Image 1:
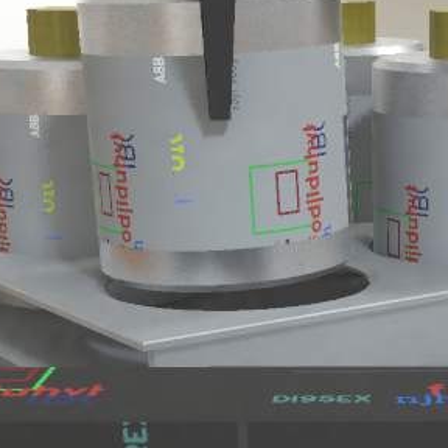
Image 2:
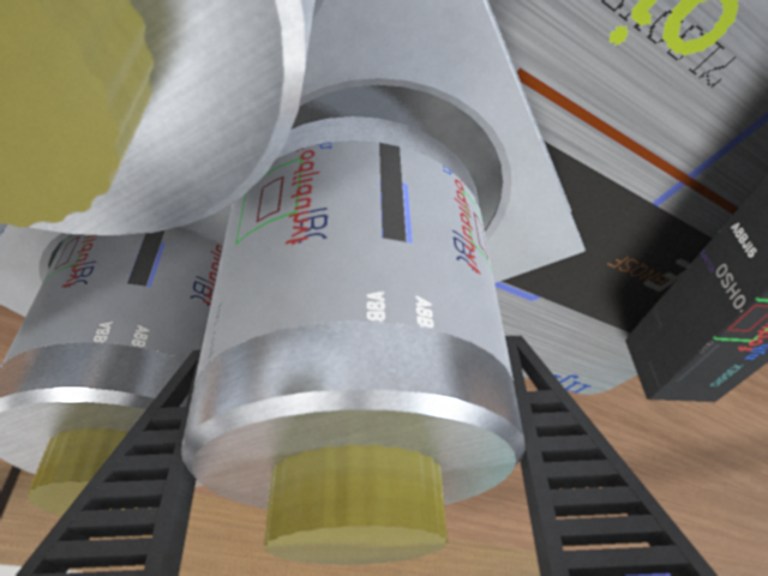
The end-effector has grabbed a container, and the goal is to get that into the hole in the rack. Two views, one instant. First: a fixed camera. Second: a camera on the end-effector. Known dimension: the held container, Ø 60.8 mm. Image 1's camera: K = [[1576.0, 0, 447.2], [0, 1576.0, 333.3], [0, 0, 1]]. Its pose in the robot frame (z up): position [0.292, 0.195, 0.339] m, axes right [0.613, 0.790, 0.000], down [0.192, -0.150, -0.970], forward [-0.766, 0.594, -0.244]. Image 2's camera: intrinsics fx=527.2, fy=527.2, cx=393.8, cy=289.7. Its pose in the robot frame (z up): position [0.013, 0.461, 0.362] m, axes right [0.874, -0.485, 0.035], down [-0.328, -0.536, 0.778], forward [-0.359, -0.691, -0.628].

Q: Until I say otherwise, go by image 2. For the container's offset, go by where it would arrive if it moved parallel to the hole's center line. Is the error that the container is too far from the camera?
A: Yes

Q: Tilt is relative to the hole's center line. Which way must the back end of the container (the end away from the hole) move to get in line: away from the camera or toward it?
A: Toward it

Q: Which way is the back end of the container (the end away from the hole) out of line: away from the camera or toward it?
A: Away from the camera
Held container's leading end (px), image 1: (229,265)
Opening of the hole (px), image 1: (238,278)
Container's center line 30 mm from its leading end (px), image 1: (220,142)
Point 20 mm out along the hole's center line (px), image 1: (235,196)
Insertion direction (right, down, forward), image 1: [0.00, 0.97, 0.24]
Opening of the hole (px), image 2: (378,202)
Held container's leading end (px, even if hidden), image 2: (358,214)
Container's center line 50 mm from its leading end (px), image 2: (357,393)
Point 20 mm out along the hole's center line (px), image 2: (380,260)
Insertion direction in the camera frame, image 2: [-0.03, -0.78, 0.63]
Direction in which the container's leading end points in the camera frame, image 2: [-0.04, -0.80, 0.60]
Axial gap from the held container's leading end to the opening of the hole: 2.2 mm
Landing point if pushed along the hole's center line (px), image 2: (358,208)
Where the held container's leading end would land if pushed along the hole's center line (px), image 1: (229,274)
